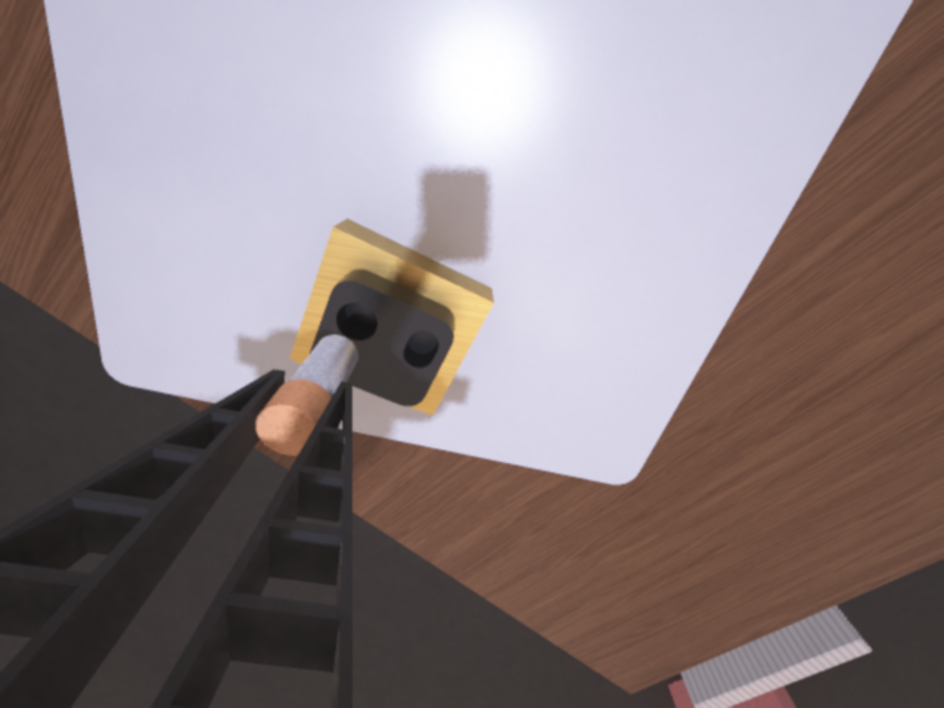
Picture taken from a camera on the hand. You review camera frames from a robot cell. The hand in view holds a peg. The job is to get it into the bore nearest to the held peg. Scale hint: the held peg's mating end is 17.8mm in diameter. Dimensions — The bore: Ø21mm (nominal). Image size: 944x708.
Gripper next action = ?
Shift the peg 1.2 mm left. Then guide it straight in.
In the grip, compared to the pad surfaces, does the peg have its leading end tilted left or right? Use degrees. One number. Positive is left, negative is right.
0
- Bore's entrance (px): (356, 322)
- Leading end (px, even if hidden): (338, 351)
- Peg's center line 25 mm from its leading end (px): (319, 381)
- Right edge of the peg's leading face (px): (354, 351)
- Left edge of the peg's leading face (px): (323, 351)
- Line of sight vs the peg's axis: 32°
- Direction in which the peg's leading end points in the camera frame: [0.00, -0.46, 0.89]
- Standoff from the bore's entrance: 35.3 mm
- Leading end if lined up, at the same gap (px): (336, 352)
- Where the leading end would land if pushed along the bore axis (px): (358, 321)
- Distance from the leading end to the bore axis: 1.3 mm
